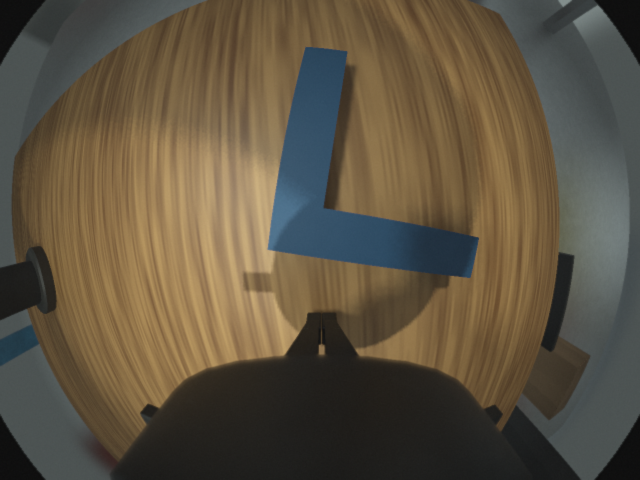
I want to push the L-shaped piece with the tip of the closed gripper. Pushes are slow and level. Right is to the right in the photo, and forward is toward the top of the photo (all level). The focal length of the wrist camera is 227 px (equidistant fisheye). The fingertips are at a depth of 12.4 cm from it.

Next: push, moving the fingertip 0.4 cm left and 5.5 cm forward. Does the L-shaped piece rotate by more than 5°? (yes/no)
yes

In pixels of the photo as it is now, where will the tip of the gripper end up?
[315, 224]

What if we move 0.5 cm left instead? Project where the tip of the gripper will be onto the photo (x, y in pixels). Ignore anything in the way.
[312, 320]
